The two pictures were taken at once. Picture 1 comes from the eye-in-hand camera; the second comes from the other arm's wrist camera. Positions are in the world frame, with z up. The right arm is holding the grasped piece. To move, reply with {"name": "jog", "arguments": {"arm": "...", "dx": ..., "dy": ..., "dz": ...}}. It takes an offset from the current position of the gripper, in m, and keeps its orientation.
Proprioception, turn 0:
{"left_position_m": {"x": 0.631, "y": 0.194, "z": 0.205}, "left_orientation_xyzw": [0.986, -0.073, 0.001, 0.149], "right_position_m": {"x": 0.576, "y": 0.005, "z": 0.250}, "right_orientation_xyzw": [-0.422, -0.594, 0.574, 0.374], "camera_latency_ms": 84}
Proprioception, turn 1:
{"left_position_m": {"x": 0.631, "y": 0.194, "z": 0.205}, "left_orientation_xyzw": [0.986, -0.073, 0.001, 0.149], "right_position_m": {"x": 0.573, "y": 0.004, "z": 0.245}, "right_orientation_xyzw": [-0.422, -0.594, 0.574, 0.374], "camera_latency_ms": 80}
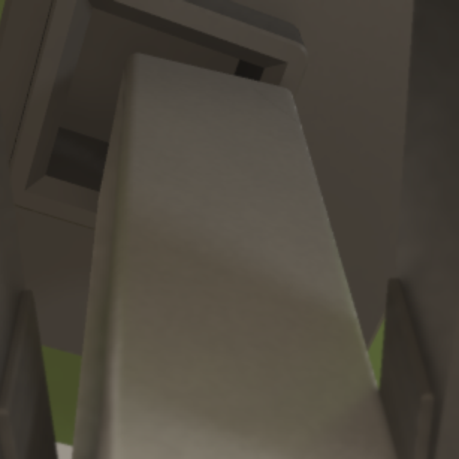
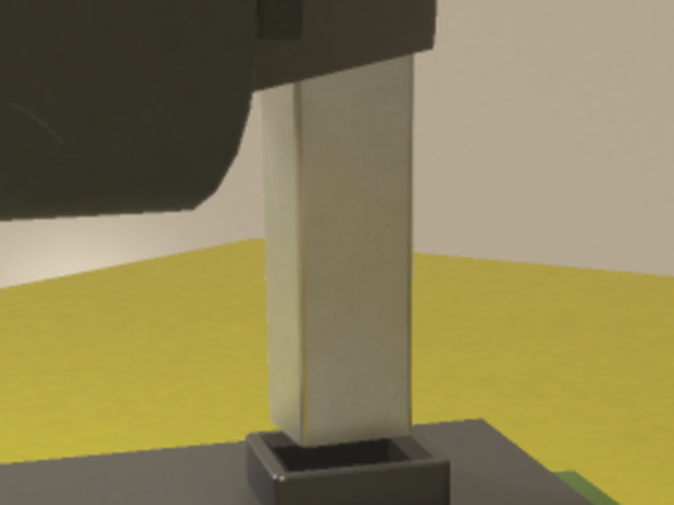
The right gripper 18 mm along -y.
{"name": "jog", "arguments": {"arm": "right", "dx": 0.000, "dy": -0.018, "dz": 0.000}}

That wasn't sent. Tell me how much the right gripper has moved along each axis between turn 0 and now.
{"x": -0.003, "y": -0.001, "z": -0.005}
